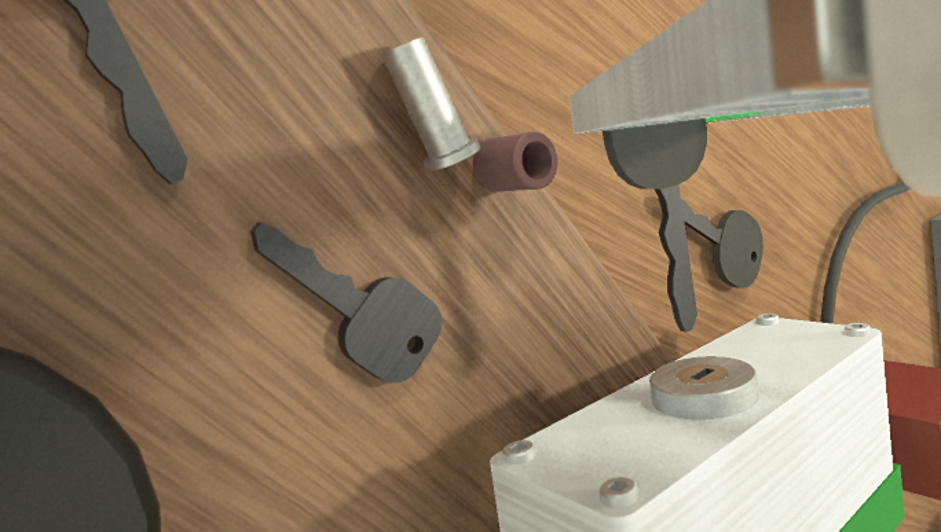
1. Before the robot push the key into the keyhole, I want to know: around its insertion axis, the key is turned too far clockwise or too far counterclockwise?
Too far clockwise
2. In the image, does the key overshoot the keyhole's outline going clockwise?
Yes.
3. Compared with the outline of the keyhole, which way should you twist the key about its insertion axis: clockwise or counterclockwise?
Twist it counterclockwise.
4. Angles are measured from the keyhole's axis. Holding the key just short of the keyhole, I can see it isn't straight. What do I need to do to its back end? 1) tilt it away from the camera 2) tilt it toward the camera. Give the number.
1
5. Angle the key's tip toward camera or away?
toward
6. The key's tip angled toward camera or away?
away
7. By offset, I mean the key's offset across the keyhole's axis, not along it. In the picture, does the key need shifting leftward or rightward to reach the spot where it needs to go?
It needs shifting rightward.
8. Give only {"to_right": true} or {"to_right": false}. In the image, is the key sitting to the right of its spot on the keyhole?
{"to_right": false}
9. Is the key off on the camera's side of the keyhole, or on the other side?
the camera's side
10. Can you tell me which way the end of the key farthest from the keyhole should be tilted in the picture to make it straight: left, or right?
Right
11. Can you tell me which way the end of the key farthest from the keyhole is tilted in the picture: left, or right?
Left
